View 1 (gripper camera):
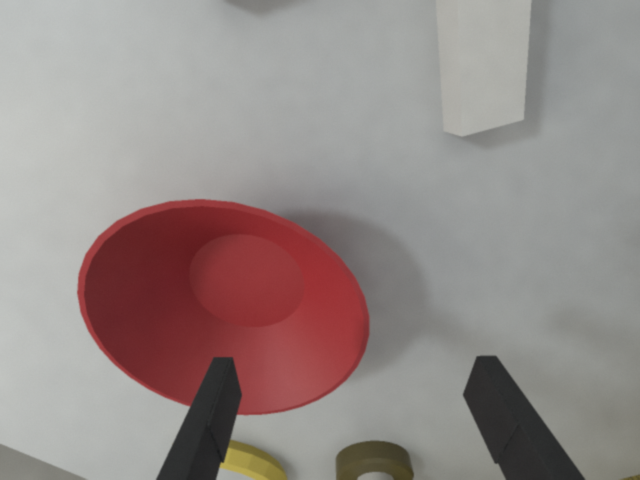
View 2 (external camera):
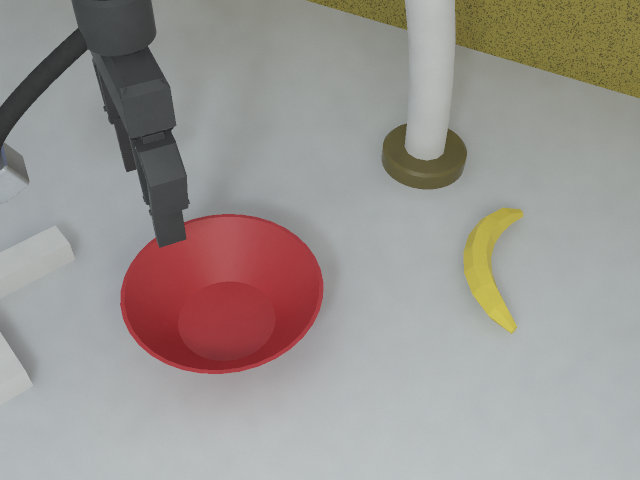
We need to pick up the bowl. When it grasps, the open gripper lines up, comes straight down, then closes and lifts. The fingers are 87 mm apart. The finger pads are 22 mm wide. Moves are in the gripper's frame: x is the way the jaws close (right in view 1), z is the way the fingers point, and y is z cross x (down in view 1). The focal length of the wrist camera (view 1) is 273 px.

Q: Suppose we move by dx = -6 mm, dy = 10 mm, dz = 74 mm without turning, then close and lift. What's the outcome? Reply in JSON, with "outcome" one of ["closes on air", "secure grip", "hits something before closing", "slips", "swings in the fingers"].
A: {"outcome": "swings in the fingers"}
